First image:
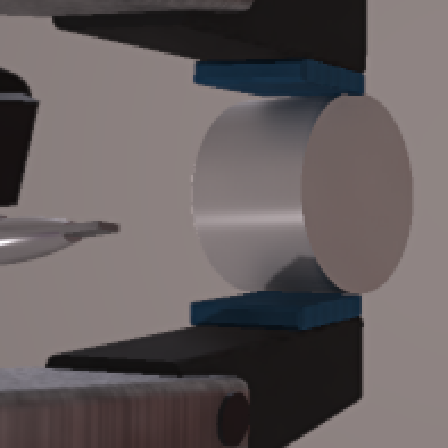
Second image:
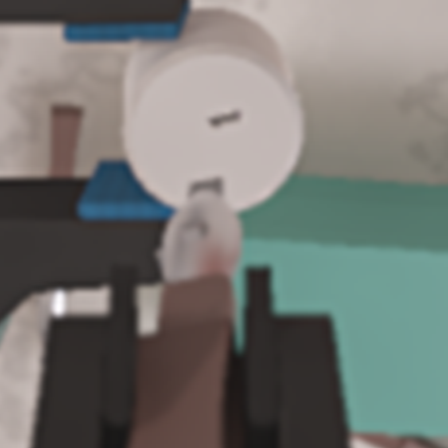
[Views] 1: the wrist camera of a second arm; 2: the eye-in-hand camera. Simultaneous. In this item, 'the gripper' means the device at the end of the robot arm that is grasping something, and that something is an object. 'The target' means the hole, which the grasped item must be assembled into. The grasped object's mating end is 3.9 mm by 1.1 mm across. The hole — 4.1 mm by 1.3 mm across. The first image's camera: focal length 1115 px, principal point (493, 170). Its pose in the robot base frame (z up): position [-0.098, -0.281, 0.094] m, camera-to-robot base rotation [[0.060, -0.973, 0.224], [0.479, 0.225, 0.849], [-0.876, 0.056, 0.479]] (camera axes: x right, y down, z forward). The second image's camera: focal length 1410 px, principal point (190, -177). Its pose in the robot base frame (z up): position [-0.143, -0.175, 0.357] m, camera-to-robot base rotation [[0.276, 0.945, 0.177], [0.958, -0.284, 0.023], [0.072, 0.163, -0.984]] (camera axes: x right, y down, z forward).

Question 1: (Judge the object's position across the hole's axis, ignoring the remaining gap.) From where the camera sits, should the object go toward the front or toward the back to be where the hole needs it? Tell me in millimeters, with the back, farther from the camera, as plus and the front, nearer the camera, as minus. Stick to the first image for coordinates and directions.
+3.2 mm
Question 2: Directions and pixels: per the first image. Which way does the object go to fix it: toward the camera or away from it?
Away from the camera, 3.2 mm.
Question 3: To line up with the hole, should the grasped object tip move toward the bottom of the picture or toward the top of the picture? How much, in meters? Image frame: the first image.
0.0016 m up
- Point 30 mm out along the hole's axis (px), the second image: (241, 228)
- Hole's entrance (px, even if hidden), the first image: (259, 210)
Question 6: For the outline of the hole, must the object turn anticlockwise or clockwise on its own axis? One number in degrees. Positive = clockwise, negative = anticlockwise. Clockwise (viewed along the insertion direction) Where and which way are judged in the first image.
-3
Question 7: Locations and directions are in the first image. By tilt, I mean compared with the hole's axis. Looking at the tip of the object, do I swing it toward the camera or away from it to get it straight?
Toward
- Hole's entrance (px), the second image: (225, 119)
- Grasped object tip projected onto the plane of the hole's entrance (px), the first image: (242, 223)
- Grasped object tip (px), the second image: (206, 183)
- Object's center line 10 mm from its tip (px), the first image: (49, 235)
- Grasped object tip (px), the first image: (109, 226)
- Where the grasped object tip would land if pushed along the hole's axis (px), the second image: (199, 110)
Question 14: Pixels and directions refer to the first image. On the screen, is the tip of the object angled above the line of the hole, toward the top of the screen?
Yes
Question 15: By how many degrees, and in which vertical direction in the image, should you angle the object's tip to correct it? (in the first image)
6° down
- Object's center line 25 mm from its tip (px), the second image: (200, 274)
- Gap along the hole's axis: 0.0217 m
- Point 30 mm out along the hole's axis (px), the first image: (81, 215)
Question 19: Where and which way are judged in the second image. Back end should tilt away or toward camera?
away
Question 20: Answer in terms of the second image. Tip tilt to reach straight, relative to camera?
6° toward the camera.
